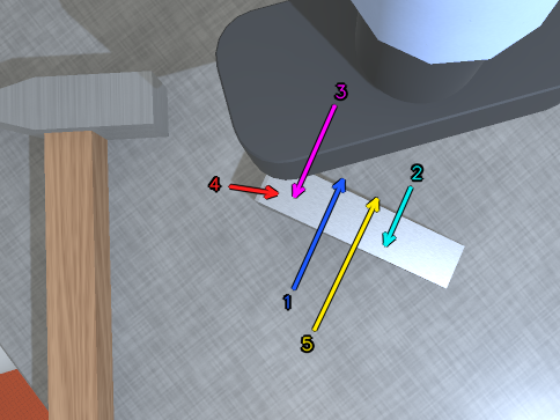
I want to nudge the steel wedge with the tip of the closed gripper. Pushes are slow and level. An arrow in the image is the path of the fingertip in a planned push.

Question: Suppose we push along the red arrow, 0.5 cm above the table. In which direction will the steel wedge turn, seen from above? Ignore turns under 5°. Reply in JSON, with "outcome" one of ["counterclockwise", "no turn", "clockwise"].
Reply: {"outcome": "no turn"}
